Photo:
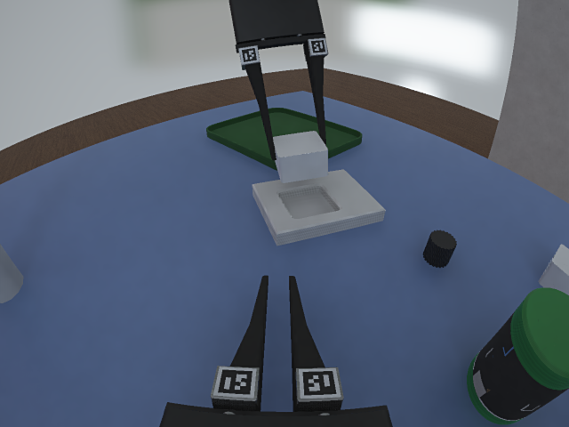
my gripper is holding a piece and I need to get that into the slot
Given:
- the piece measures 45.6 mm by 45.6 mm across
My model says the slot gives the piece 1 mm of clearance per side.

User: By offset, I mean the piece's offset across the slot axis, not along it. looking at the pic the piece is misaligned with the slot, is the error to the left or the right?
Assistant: to the left

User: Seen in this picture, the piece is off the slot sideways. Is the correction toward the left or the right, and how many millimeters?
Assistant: Toward the right, 9 mm

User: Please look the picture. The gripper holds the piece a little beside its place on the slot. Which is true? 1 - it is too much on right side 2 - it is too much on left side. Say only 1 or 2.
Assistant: 2

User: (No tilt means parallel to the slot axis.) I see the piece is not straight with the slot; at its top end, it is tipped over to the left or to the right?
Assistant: It is tipped to the left.

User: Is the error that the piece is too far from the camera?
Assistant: Yes

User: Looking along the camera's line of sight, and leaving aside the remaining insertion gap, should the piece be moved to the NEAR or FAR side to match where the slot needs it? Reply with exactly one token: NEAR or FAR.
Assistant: NEAR

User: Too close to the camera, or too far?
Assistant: Too far.

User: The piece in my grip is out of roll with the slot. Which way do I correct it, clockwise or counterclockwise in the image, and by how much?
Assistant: Counterclockwise, by 9.8°.

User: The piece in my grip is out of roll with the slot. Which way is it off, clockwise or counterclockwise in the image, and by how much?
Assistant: Clockwise, by 9.8°.

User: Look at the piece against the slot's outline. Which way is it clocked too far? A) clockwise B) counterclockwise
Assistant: A

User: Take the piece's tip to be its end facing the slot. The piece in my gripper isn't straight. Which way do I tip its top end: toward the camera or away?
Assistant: Away from the camera.

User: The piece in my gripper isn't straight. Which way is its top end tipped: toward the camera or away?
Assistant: Toward the camera.
